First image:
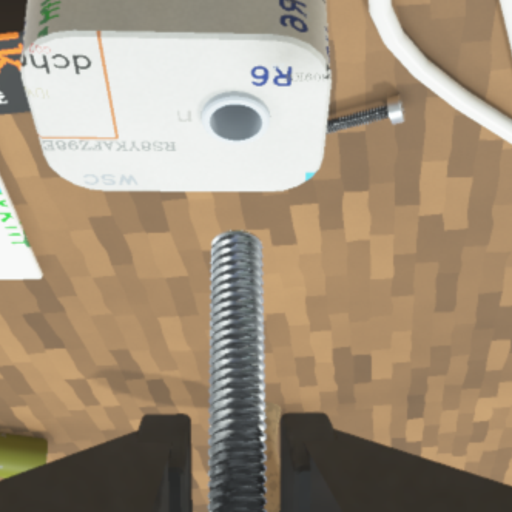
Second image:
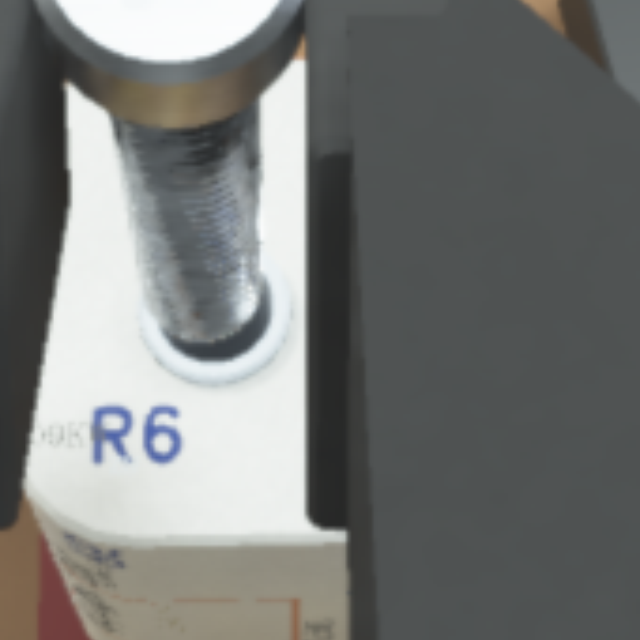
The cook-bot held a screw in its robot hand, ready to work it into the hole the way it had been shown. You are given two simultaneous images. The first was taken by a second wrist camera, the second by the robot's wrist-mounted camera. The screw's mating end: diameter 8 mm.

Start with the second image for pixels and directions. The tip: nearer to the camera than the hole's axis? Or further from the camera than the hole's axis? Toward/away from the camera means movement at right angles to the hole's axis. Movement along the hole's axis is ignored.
nearer
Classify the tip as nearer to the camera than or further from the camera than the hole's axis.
nearer
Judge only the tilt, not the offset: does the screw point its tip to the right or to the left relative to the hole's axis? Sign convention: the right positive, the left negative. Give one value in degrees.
-0.2
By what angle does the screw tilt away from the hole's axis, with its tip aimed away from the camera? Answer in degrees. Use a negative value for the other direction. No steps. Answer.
2.2
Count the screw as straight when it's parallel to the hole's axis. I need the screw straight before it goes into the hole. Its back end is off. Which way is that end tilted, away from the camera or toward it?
Toward the camera.
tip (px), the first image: (236, 244)
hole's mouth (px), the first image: (235, 122)
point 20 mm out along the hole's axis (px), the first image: (237, 216)
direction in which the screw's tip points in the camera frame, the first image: [-0.04, -0.89, 0.46]
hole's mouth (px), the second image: (214, 305)
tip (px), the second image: (201, 283)
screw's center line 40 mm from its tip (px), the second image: (180, 60)
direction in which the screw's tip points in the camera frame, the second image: [-0.01, 0.43, 0.90]
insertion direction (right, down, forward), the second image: [0.00, 0.46, 0.89]
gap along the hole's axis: 31.1 mm
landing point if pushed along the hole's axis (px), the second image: (215, 410)
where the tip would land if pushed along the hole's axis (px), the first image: (235, 88)
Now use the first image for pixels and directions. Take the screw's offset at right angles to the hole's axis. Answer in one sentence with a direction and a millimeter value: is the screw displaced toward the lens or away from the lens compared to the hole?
It is displaced 8.2 mm toward the lens.
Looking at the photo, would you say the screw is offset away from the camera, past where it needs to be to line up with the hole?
No
